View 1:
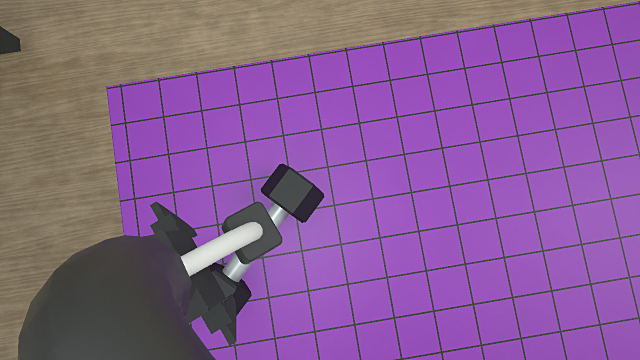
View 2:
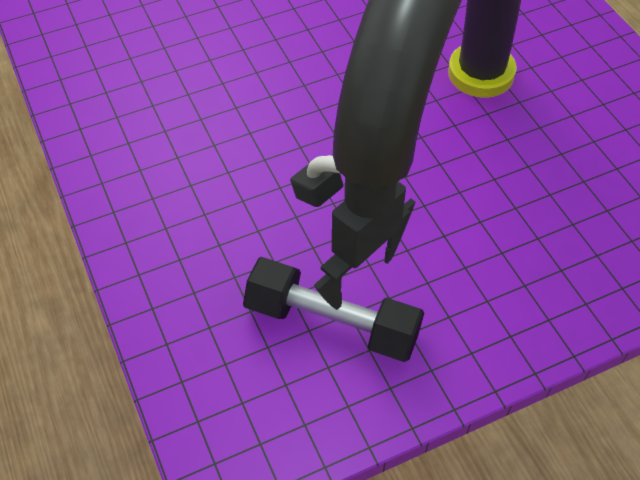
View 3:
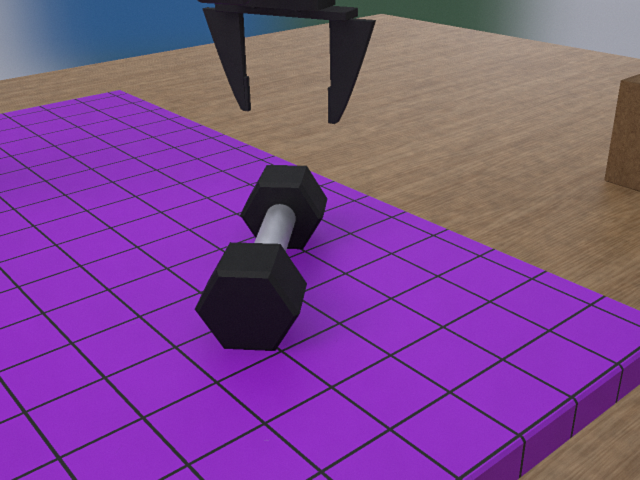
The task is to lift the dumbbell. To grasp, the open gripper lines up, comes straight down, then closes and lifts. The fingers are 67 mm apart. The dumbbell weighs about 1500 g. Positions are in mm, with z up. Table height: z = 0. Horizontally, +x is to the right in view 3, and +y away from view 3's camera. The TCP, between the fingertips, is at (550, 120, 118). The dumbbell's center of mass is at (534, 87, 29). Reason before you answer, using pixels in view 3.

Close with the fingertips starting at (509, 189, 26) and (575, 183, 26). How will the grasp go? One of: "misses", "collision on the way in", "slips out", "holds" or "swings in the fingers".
Open fingertips: (248, 196) and (325, 198)
Their height above the table: 26 mm
Way in: clear.
Between the pads: nothing. They close 3 mm to the side of it.
Answer: misses
